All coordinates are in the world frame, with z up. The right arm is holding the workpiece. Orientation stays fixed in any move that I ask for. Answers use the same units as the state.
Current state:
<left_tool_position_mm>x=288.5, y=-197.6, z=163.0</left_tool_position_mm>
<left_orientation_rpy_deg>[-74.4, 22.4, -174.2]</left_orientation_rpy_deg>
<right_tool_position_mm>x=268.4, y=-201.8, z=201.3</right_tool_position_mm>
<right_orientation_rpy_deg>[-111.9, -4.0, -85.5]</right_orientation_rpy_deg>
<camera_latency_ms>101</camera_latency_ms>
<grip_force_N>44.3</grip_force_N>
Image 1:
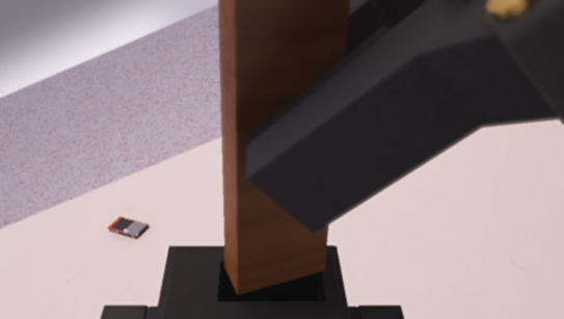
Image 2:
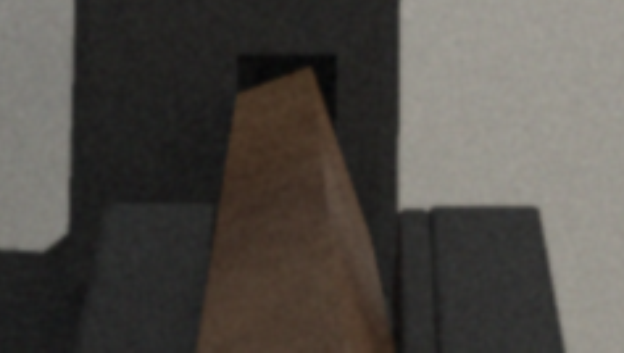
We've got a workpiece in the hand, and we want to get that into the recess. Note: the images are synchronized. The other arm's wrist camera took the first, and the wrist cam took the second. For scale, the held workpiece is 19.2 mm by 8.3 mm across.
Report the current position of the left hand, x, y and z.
x=288.5, y=-197.6, z=163.0
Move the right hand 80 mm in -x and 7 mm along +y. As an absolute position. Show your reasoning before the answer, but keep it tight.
Now at x=268.4, y=-201.8, z=201.3
Move by x=-80.0, y=7.0, z=0.0
x: 268.4 - 80.0 = 188.4
y: -201.8 + 7.0 = -194.8
z: 201.3 + 0.0 = 201.3
=> x=188.4, y=-194.8, z=201.3
